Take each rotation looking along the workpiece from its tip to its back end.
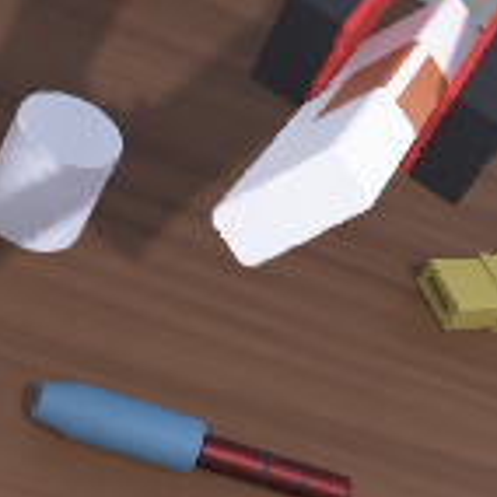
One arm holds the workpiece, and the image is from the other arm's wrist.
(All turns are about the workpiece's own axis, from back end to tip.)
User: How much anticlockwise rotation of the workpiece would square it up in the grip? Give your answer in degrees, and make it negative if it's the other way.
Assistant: 28

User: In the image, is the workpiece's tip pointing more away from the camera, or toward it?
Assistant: toward

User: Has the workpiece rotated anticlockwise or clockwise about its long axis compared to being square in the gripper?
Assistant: clockwise
